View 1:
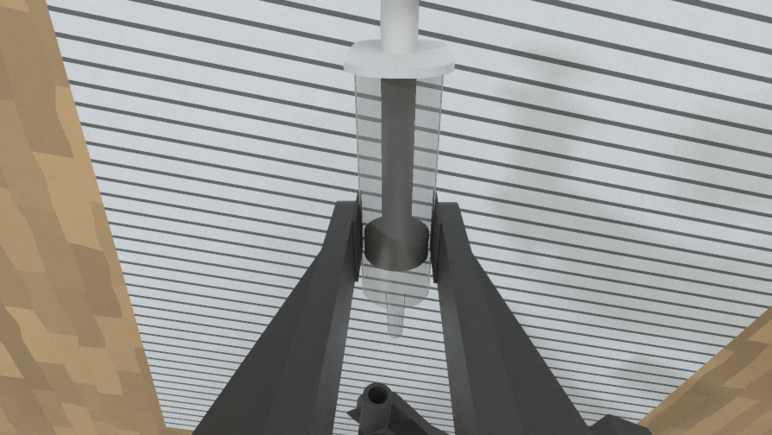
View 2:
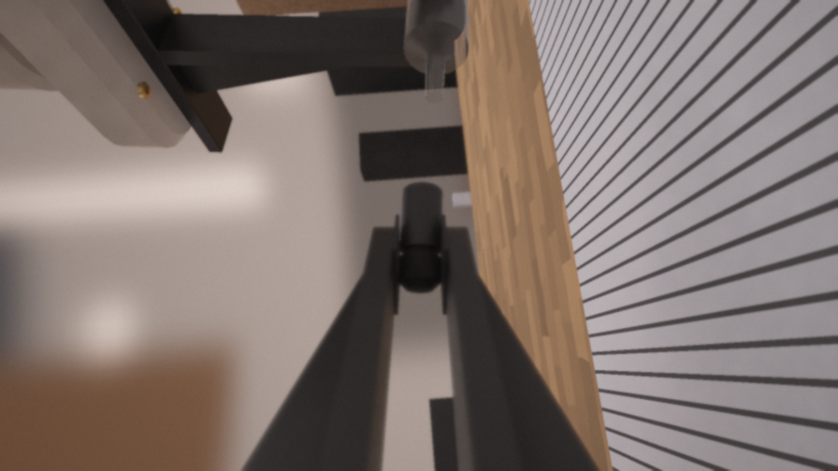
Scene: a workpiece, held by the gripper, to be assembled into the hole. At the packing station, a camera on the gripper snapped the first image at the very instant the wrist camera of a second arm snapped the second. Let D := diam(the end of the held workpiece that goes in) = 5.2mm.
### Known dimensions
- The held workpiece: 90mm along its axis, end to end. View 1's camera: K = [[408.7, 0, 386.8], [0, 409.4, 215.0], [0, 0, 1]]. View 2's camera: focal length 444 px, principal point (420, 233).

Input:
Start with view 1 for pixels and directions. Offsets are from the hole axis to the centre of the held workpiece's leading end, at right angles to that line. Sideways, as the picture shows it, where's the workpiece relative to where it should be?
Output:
Too far right
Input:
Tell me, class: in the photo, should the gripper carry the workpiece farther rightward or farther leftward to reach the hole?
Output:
It should carry it farther leftward.
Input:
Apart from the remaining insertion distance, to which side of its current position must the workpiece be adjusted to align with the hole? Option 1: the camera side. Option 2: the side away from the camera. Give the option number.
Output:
1
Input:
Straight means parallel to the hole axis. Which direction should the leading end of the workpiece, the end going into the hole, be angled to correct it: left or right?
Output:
left
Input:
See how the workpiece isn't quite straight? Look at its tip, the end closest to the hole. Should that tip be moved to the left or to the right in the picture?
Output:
Left
